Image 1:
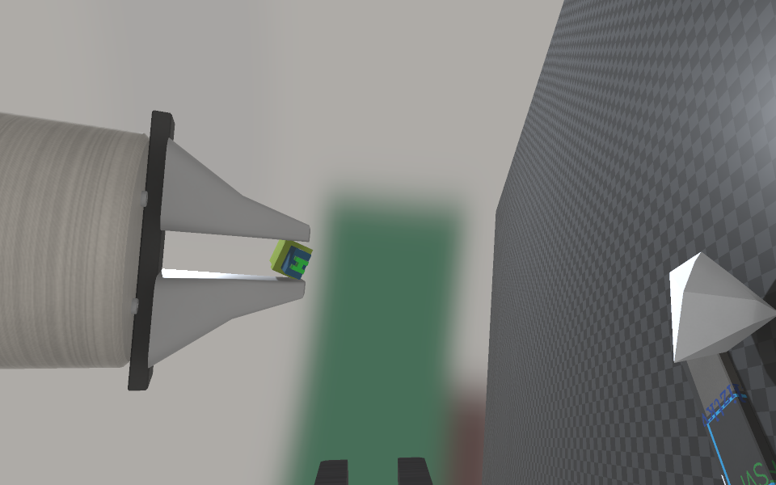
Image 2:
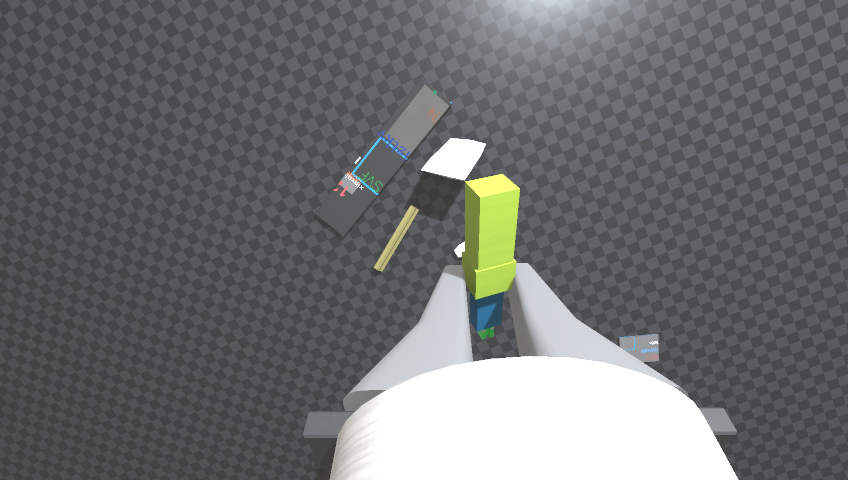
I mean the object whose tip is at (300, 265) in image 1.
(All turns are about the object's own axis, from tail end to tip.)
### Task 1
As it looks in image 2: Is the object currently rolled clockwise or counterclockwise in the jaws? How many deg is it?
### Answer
counterclockwise, 20°
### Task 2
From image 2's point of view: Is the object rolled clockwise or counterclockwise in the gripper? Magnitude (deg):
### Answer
counterclockwise, 20°
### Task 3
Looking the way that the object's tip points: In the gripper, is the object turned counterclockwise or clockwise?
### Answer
counterclockwise
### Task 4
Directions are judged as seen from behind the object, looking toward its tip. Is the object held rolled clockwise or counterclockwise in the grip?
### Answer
counterclockwise
